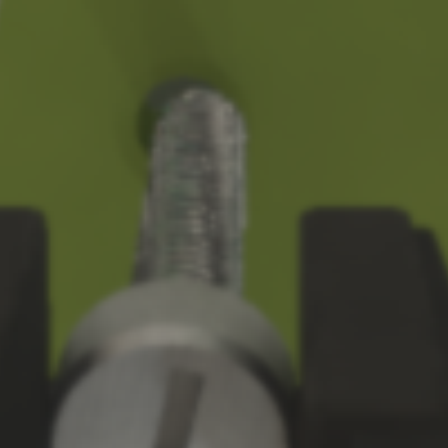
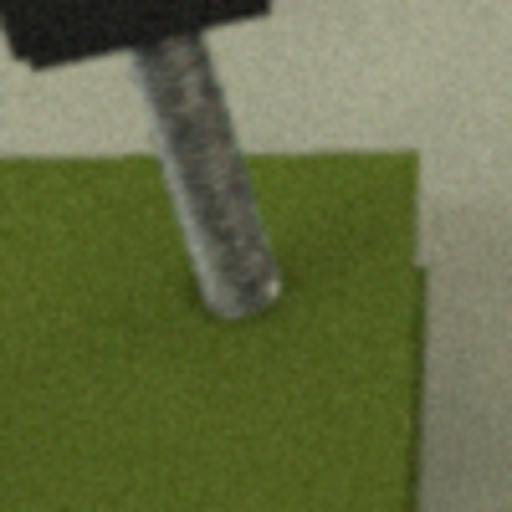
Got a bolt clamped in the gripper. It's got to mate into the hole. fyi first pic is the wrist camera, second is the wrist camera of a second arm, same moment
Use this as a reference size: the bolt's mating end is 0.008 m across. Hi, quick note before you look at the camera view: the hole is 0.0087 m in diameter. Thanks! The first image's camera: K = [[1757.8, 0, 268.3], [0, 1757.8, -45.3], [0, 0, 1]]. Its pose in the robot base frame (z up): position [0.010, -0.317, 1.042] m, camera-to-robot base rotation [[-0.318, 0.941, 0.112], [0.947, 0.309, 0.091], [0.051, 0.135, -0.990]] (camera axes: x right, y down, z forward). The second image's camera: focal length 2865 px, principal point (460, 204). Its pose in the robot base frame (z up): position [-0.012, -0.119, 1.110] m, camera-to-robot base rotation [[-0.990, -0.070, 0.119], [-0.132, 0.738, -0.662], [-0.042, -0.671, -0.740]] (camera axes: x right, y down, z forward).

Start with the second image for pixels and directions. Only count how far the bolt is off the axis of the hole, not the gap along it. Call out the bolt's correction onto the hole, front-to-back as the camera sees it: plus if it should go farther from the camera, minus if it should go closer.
+1.5 mm

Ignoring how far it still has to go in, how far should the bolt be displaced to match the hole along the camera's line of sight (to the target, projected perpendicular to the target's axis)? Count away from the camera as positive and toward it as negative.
+1.5 mm

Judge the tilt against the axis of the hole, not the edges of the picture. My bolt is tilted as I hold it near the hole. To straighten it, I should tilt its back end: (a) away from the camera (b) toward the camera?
b

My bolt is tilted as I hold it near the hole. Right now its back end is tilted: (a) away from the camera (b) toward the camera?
a

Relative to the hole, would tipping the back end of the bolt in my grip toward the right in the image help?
Yes

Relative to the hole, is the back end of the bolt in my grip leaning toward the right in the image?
No

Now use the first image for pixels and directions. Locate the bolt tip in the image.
(201, 130)

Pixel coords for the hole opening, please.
(184, 126)

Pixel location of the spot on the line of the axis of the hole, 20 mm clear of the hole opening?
(185, 185)

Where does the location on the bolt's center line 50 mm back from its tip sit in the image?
(174, 401)

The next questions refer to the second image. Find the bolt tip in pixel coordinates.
(242, 290)

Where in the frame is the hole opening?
(242, 283)

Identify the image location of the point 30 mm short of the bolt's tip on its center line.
(176, 80)

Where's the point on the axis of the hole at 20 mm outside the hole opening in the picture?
(222, 150)

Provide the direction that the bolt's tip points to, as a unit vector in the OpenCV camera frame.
[0.15, 0.68, 0.71]

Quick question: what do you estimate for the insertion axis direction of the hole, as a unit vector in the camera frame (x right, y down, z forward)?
[0.04, 0.67, 0.74]

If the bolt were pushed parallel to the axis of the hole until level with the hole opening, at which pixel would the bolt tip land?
(242, 295)

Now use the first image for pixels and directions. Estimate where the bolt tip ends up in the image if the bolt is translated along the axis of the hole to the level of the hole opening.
(201, 128)
